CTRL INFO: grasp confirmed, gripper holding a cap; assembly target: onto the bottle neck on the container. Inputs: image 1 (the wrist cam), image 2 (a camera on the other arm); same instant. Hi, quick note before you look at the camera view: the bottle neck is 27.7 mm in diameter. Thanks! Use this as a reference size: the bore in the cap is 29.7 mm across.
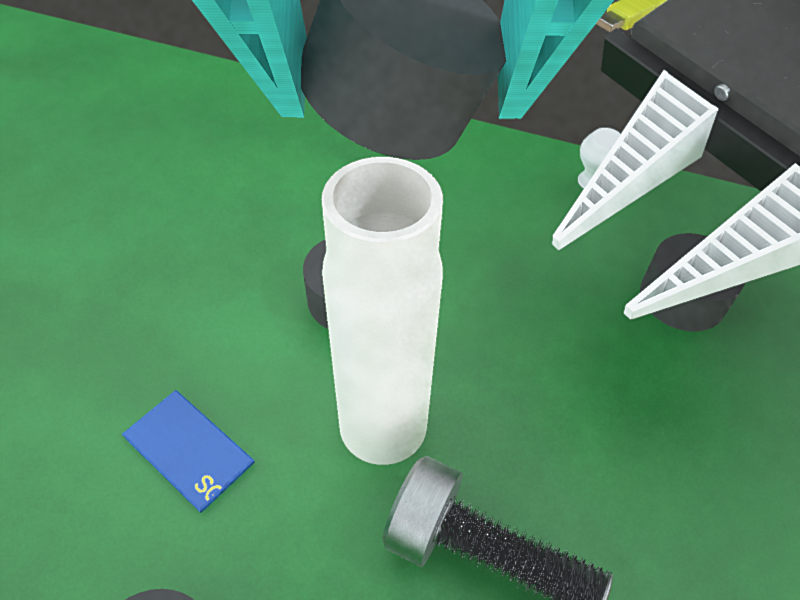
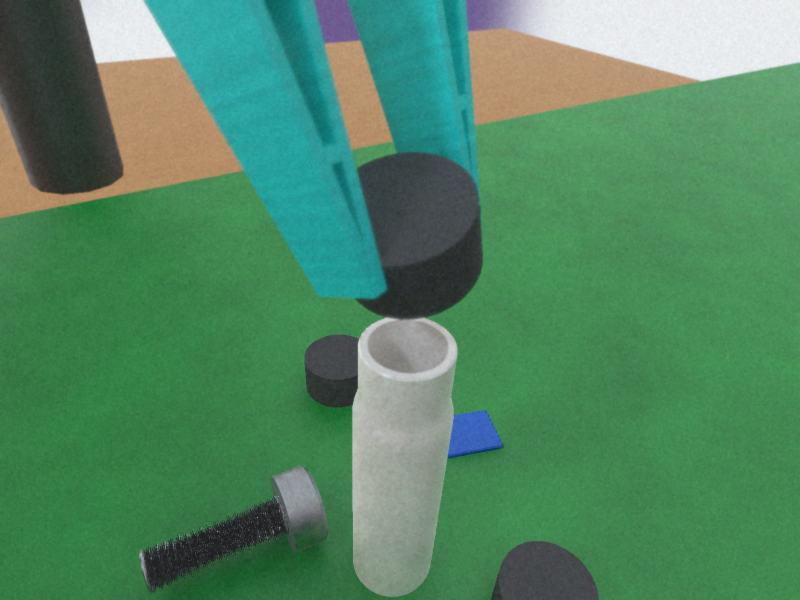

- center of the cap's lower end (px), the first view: (381, 97)
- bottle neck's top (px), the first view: (382, 195)
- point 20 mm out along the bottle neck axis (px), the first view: (382, 124)
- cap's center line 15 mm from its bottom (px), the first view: (412, 32)
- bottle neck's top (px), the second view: (407, 344)
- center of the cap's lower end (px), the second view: (413, 262)
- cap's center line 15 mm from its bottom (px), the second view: (403, 220)
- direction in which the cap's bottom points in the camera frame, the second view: [0.16, 0.57, 0.80]
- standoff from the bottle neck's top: 26.9 mm
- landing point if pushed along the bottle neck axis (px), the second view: (406, 344)
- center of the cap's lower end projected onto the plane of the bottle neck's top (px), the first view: (382, 196)
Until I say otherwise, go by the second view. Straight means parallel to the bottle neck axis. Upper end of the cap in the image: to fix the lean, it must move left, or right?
right
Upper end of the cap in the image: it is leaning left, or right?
left
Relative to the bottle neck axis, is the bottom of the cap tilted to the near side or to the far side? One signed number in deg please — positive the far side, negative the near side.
19
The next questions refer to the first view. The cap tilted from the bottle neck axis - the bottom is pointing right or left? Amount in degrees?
22° left
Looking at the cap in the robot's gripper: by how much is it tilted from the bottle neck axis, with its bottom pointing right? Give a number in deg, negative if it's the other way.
-22
